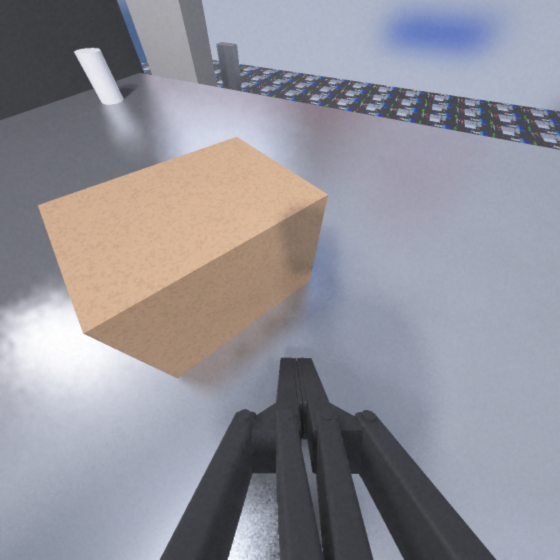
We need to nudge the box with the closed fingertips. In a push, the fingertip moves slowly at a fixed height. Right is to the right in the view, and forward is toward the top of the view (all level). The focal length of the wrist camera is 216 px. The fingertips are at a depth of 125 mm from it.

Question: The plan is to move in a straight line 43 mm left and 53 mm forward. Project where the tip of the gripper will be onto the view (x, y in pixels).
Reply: [233, 292]

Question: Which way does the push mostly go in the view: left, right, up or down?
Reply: up

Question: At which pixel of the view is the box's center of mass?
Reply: [208, 252]

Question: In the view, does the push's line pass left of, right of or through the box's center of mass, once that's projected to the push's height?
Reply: Through it

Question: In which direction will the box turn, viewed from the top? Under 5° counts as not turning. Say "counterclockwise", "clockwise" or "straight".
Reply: straight
